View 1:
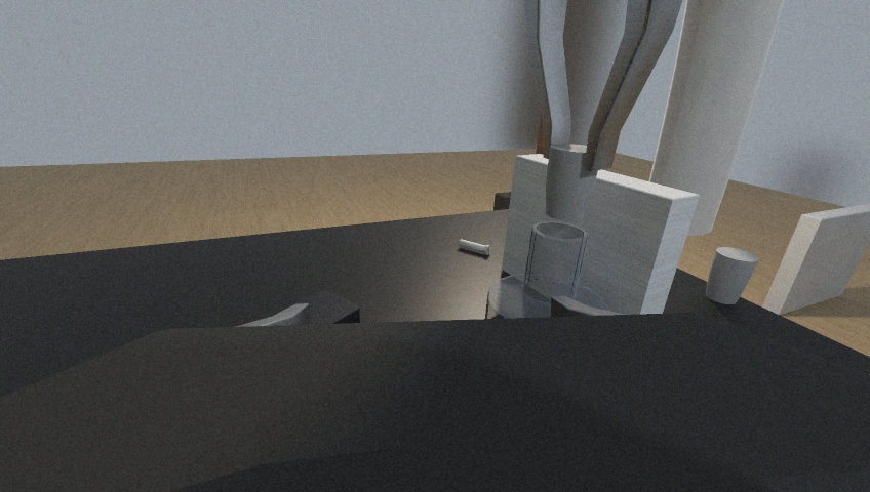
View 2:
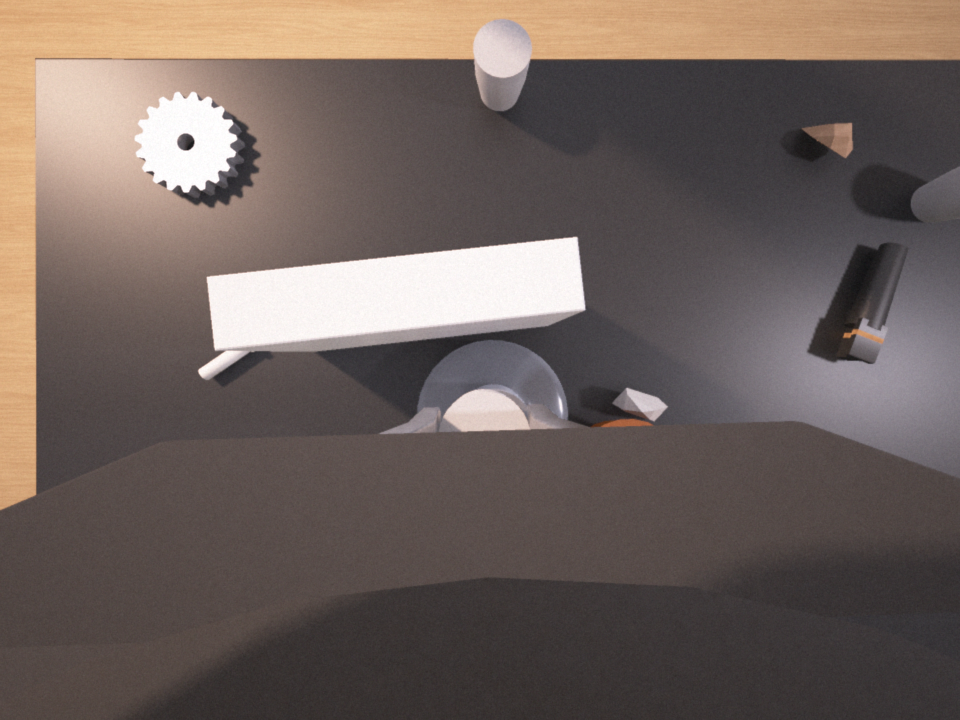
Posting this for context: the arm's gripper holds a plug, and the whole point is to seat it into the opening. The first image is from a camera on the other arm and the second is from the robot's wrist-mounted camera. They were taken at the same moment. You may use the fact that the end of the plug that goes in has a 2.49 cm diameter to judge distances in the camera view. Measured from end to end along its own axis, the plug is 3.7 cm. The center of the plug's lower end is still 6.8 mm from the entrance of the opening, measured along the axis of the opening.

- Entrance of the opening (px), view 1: (559, 230)
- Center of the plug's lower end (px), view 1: (564, 215)
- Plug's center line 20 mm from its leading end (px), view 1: (570, 179)
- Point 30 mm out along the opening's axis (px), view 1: (569, 176)
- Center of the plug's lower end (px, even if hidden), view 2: (483, 419)
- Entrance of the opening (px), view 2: (495, 430)
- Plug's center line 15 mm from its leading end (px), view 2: (483, 425)
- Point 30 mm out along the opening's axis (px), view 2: (498, 445)
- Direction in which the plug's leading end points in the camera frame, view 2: [-0.02, 0.00, 1.00]
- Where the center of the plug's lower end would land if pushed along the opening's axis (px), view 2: (483, 417)
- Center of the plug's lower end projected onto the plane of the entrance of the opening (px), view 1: (561, 226)
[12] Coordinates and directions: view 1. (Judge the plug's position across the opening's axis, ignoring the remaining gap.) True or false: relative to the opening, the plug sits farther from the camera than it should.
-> True
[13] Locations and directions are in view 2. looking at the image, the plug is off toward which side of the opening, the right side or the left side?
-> the left side
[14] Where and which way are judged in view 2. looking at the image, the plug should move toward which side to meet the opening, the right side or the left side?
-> the right side
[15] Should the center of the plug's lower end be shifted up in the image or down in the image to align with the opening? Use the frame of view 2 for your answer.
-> Down
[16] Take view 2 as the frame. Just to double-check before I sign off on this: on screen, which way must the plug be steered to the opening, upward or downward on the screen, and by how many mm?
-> Downward, 5.0 mm
